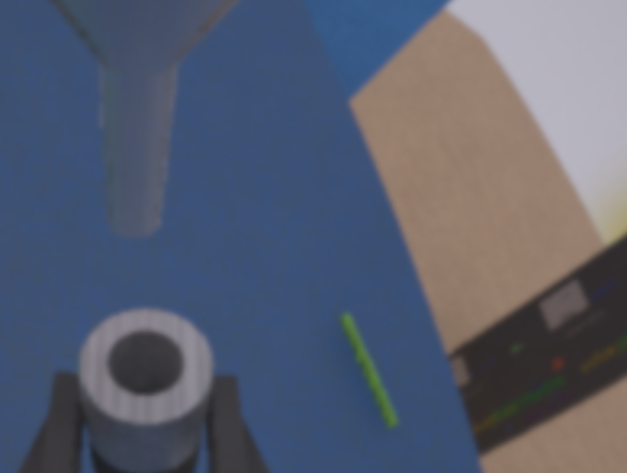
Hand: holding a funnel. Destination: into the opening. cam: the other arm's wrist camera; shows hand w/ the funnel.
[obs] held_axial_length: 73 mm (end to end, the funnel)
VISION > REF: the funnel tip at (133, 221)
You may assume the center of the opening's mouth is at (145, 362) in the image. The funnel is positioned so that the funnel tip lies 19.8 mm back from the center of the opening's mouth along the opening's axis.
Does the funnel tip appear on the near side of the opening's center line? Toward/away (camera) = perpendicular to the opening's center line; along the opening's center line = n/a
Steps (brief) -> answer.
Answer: Tip at (133, 221), opening at (145, 362)
Gap along the axis ≈ 19.8 mm
Pushed straight in, it lands at (134, 297)
Its miss has a component of 64.7 px to the far side
Scale that way ≈ 4.69 px/mm
Offset = 64.7 / 4.69 = 13.8 mm
Final answer: No
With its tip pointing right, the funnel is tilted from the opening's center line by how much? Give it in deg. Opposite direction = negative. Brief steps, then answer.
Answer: Tip at (133, 221)
30 mm back along its center line: (138, 48)
If it were straight, that would be at (132, 63)
The difference has a component of 5.9 px right
At about 7.63 px/mm, that's 5.9 / 7.63 = 0.8 mm
Its rear end leans asin(0.8 / 30) = 2° that way, so its tip points left
Final answer: -2
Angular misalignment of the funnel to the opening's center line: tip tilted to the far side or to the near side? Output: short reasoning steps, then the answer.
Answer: Tip at (133, 221)
30 mm back along its center line: (138, 48)
If it were straight, that would be at (132, 63)
The difference has a component of 16.3 px to the far side
At about 4.05 px/mm, that's 16.3 / 4.05 = 4.0 mm
Its rear end leans asin(4.0 / 30) = 8° that way, so its tip points to the near side
Final answer: Near side
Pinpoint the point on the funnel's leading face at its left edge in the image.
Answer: (106, 220)
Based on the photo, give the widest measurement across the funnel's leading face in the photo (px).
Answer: 53
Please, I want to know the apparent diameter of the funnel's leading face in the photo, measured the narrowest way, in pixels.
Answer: 33
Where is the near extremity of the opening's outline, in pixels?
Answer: (145, 396)
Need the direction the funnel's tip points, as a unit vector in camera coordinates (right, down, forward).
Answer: [-0.05, 0.66, 0.75]
